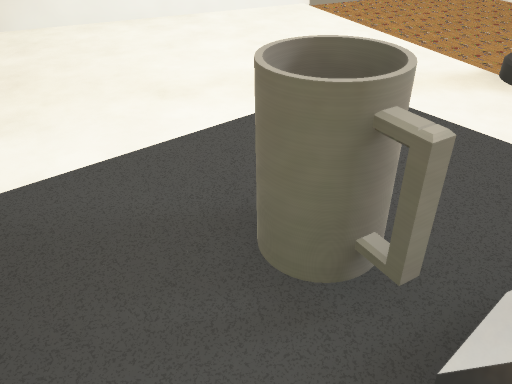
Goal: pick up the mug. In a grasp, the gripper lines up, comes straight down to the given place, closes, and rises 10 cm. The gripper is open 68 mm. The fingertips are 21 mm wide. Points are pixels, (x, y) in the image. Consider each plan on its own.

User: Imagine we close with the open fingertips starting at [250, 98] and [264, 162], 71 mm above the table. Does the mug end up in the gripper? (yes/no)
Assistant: no

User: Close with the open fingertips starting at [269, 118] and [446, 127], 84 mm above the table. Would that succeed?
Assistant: No.
